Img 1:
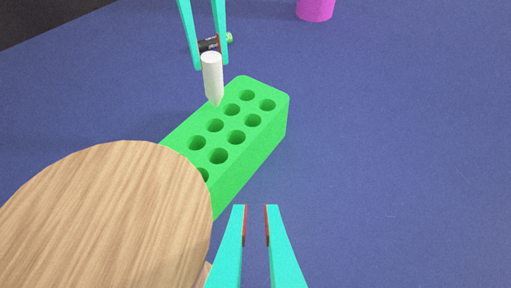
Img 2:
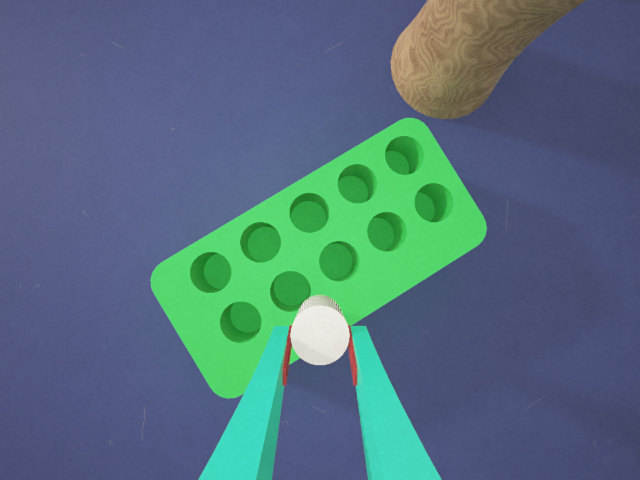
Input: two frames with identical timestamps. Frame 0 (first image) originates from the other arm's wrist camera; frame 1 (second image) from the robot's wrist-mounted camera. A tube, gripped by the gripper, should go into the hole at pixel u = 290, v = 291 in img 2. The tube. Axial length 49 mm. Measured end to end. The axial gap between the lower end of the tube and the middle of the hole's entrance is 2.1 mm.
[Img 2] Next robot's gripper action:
Swing the tube's back end 3 degrees right, pivoting on its tip. Move the tube 11.4 mm left and 7.8 mm up in the image. Then guide it straight in.

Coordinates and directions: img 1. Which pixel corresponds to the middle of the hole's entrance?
(231, 109)

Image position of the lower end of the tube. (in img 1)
(215, 105)

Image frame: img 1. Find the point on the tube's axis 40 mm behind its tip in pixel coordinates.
(212, 66)

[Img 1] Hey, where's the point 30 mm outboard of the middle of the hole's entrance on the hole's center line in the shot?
(228, 82)

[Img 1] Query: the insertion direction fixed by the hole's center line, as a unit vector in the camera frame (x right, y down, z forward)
[0.01, 0.62, 0.78]

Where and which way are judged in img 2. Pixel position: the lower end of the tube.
(320, 312)

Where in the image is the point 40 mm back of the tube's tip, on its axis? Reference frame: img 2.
(320, 329)

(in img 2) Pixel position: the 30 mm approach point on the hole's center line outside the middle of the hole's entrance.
(287, 298)

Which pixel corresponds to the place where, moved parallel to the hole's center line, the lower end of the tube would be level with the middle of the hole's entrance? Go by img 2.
(319, 311)

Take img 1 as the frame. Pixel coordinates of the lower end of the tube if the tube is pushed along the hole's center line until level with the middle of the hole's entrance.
(216, 107)

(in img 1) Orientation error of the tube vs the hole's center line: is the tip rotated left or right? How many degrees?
Left, 3 degrees

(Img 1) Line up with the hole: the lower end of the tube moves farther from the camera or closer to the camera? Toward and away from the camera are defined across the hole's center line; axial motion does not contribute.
Closer

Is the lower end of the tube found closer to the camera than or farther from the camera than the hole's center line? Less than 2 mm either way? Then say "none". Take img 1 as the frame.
Farther

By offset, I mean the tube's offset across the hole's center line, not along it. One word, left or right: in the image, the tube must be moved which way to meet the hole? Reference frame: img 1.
right
